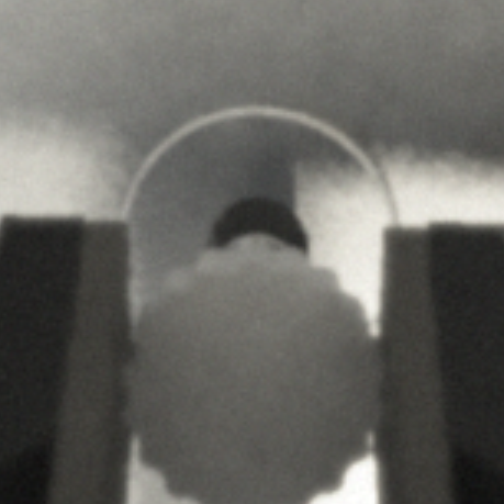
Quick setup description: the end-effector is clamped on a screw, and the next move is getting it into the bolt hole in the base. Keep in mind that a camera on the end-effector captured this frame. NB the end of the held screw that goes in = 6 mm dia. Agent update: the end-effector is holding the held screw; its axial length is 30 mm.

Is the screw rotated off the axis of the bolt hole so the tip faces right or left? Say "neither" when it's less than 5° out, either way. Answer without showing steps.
neither
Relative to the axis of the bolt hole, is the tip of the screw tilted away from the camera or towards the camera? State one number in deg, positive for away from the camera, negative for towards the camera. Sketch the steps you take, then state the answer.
If it were straight, the screw would be seen about 17° from end-on
It's seen about 12° from end-on
Its tail end leans 17 - 12 = 5° towards the camera, so its tip points away from the camera
Answer: 5
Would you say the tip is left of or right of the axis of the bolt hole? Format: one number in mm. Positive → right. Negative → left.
0.5
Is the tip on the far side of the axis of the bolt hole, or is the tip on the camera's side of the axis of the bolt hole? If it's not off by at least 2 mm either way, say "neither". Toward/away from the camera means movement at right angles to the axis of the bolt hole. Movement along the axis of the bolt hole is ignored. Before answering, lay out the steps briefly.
Tip at x=255, y=276, bolt hole at x=258, y=246
Gap along the axis ≈ 5.5 mm
Pushed straight in, it lands at x=263, y=254
Its miss has a component of 6.0 px away from the camera
Scale that way ≈ 13.72 px/mm
Offset = 6.0 / 13.72 = 0.4 mm
Answer: neither
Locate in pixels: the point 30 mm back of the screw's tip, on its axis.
x=253, y=392
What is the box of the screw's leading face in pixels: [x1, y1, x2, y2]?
[212, 234, 298, 318]
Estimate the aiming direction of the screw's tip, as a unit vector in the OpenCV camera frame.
[-0.01, -0.12, 0.99]
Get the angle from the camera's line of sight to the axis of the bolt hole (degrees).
16°
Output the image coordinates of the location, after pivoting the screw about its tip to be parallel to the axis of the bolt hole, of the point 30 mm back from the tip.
x=199, y=430
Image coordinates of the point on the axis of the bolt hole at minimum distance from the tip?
x=250, y=268
